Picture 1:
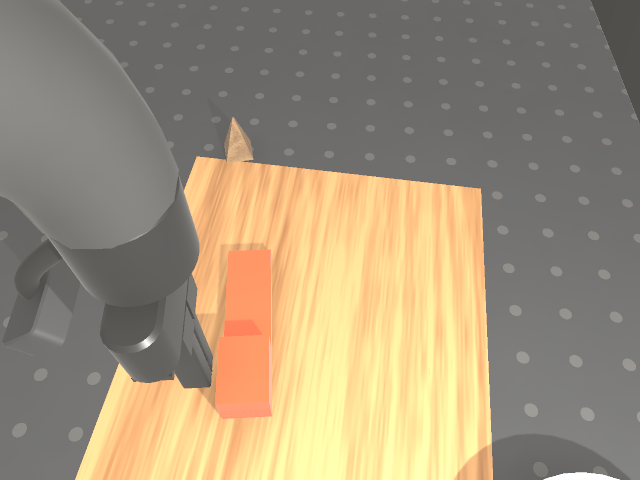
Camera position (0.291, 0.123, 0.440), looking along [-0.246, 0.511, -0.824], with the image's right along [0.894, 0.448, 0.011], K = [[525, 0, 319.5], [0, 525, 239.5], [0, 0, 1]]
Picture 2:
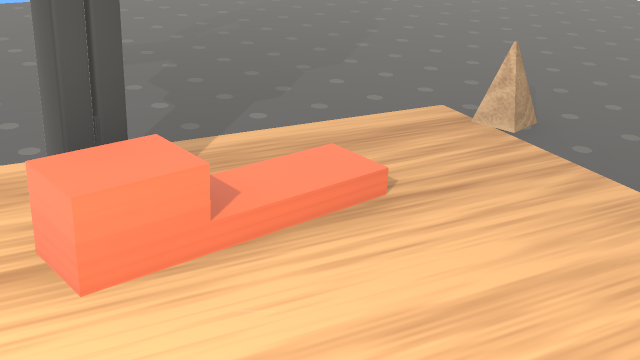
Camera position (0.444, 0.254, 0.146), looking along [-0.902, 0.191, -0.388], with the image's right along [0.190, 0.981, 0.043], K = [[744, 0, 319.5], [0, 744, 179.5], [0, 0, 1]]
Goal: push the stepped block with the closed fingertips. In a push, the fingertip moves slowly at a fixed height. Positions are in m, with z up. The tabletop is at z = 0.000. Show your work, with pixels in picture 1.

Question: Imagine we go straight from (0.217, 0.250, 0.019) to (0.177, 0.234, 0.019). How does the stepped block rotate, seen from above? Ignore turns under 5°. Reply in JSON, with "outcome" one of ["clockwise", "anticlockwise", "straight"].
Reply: Center of mass: (247, 343)
Path: (303, 383) to (251, 378)
Looking along the push, its line passes 0.032 m left of the center of mass.
Pushing on the left turns it clockwise.
Answer: {"outcome": "clockwise"}
